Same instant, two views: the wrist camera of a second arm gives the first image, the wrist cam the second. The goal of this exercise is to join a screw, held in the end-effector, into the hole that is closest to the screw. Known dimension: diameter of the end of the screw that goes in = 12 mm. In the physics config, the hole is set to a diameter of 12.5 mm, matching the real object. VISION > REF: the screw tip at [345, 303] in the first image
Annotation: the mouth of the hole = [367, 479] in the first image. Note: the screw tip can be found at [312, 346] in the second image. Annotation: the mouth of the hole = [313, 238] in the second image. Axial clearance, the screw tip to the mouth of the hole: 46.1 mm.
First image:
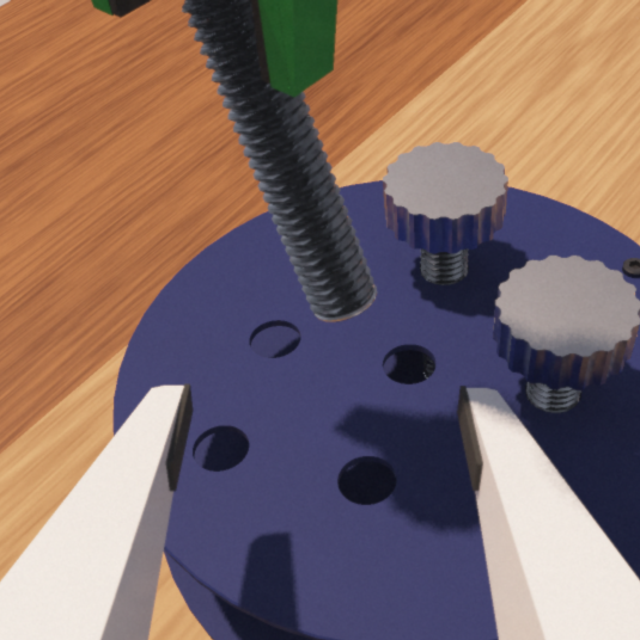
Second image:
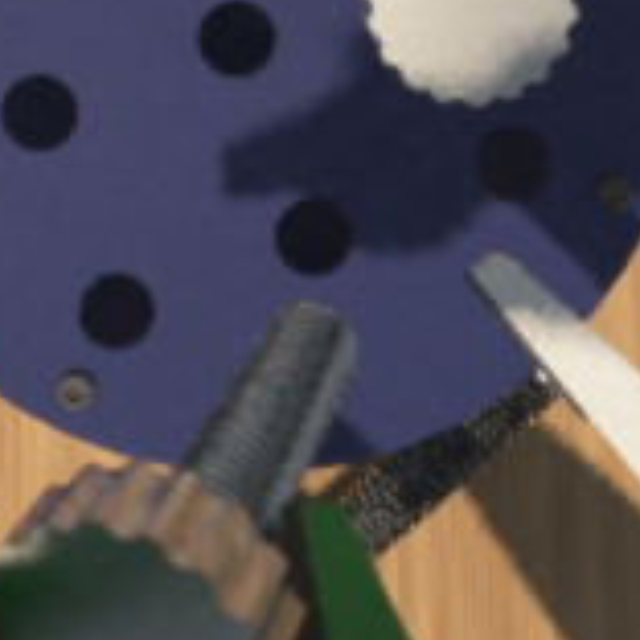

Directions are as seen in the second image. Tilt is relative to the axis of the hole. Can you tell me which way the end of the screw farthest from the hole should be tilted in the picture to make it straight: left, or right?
Right

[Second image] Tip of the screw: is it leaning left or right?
Right.

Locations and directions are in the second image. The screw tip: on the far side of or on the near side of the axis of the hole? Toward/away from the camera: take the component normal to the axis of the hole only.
near side

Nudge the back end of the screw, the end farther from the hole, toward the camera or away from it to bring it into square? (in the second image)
Away from it

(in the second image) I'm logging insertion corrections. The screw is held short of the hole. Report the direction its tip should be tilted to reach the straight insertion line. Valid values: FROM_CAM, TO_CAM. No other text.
TO_CAM

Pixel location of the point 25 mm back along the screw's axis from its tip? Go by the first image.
[292, 171]

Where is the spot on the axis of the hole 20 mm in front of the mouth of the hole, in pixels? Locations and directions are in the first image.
[360, 422]

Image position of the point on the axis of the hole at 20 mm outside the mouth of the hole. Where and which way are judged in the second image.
[326, 291]

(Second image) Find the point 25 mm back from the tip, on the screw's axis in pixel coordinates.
[257, 443]

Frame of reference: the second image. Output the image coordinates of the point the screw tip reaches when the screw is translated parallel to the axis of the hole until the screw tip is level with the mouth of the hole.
[286, 211]

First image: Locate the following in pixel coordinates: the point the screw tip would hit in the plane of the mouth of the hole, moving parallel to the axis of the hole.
[363, 457]
